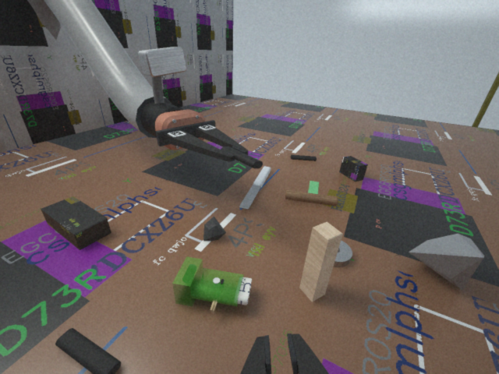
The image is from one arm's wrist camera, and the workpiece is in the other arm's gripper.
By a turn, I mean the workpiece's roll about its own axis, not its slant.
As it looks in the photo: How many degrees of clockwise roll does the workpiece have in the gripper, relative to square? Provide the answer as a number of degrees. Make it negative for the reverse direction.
14.1

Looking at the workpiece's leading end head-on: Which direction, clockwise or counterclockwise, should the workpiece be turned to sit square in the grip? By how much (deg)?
Counterclockwise, 14.1 degrees
